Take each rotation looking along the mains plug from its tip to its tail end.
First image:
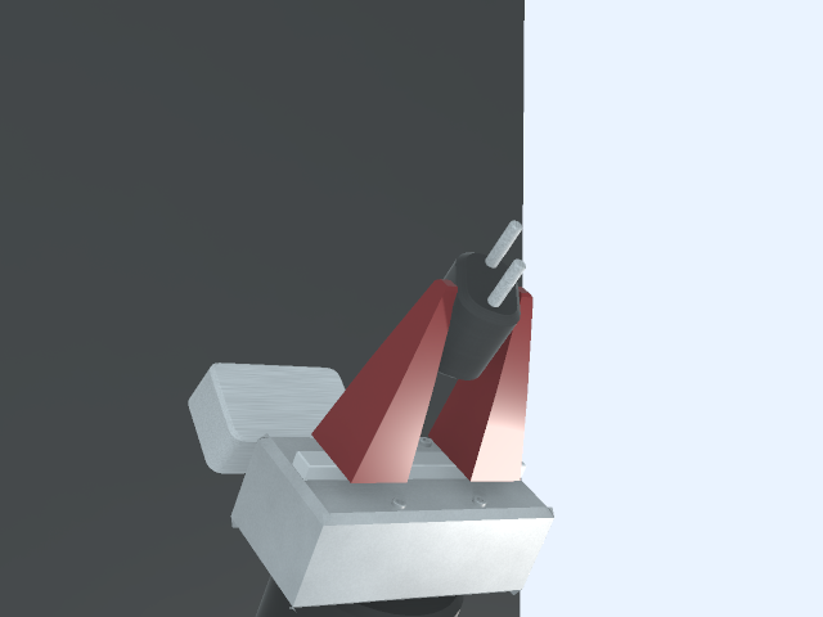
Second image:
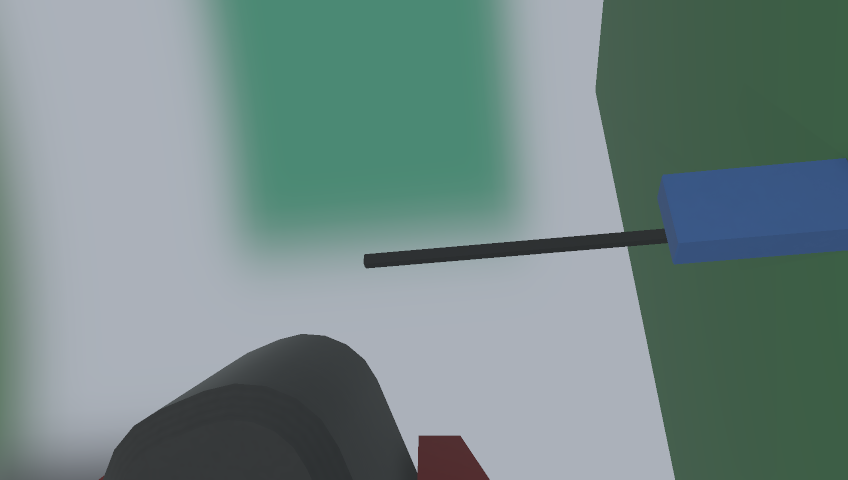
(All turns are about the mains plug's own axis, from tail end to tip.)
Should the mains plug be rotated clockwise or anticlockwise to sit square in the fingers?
Anticlockwise
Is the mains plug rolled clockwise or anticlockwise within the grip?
Clockwise
